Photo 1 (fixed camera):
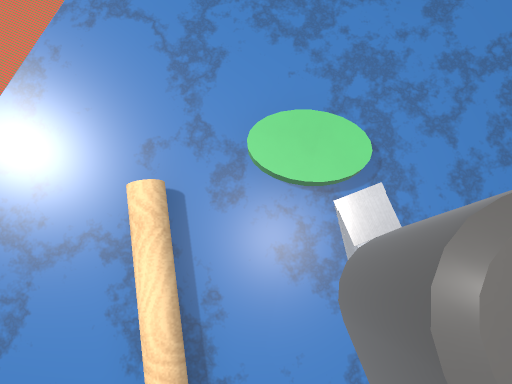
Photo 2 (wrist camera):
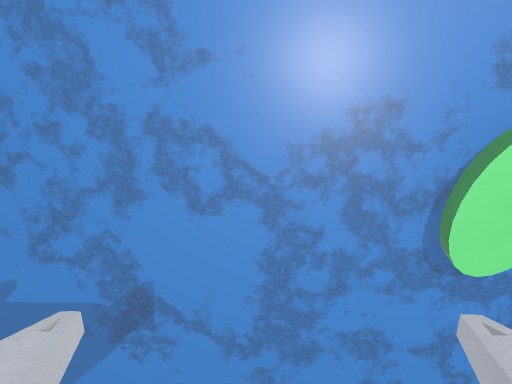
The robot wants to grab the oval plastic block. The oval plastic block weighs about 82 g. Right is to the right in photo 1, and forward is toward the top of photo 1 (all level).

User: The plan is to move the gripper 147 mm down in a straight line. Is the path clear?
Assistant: Yes
